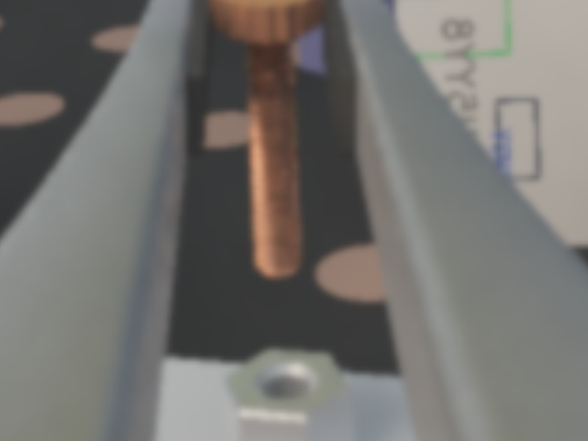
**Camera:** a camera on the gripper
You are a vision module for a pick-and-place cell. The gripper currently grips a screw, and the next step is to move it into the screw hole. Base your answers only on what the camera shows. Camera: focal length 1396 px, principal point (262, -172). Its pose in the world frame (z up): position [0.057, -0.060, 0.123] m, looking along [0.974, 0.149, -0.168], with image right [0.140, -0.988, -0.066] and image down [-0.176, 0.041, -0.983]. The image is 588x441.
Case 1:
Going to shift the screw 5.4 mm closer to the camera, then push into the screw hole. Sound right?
No. Tilt the screw's tail end 9.0 degrees farther from the camera, pivoting on its tip. Then make that move, and push it straight in.

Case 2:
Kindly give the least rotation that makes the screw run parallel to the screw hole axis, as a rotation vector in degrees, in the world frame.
[-3, 9, 0]

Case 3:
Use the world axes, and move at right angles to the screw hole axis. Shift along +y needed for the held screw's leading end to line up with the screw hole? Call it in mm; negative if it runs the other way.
-0.8

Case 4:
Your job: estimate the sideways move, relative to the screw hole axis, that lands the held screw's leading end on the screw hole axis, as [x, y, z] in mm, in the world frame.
[-5.3, -0.8, 0.0]

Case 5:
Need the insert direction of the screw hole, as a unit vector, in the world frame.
[0.00, 0.00, -1.00]

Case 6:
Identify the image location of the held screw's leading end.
(277, 263)

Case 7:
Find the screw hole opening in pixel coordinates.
(285, 381)

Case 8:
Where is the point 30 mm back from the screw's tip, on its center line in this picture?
(268, 18)

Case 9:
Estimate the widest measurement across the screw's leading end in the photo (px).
43 px

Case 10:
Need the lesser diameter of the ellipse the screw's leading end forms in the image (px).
27 px

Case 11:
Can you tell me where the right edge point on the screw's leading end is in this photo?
(299, 262)

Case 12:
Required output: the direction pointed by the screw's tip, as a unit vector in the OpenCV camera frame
[0.04, 0.95, 0.32]

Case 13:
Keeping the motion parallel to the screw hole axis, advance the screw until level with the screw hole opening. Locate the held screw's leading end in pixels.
(284, 354)

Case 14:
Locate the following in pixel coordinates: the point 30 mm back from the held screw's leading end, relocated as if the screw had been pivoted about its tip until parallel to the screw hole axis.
(259, 2)

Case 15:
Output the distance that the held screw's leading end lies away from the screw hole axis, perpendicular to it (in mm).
5.4 mm
